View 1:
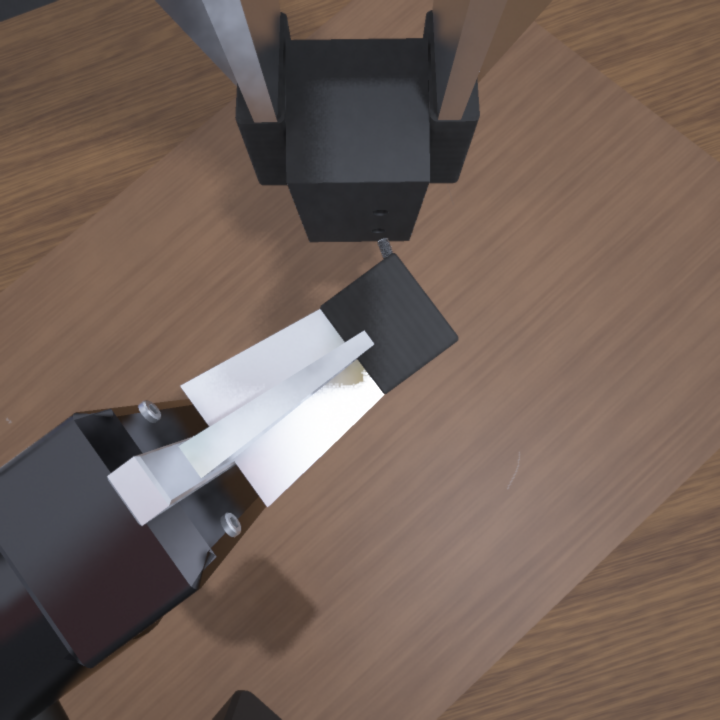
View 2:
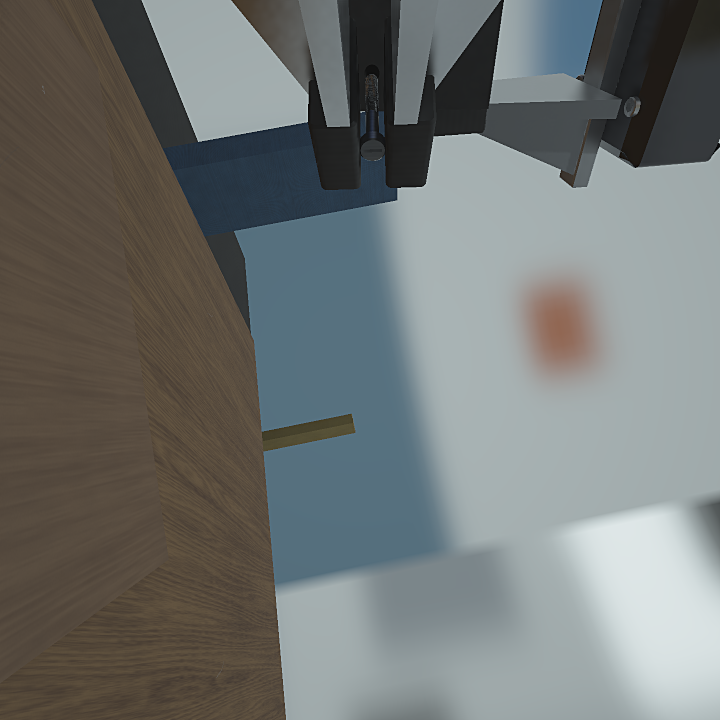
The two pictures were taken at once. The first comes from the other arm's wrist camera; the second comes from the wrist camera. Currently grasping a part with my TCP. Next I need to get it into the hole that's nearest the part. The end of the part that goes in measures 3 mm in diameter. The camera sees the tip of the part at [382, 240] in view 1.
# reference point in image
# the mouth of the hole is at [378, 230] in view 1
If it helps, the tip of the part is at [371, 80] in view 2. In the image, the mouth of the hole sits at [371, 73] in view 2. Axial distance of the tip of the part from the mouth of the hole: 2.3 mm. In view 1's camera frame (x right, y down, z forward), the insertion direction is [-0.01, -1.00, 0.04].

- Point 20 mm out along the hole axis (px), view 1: [379, 313]
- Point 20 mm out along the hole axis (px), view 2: [372, 94]
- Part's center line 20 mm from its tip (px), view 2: [372, 135]
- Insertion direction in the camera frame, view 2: [0.01, -0.66, 0.75]
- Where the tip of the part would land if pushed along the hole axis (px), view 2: [371, 77]
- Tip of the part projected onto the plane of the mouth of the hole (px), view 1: [382, 231]

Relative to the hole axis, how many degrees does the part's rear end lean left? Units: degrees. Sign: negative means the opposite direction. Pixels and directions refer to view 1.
-20

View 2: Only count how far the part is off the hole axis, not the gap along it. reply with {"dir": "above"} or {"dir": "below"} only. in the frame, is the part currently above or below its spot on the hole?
{"dir": "below"}

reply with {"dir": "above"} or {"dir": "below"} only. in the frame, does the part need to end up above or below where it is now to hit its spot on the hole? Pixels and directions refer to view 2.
{"dir": "above"}
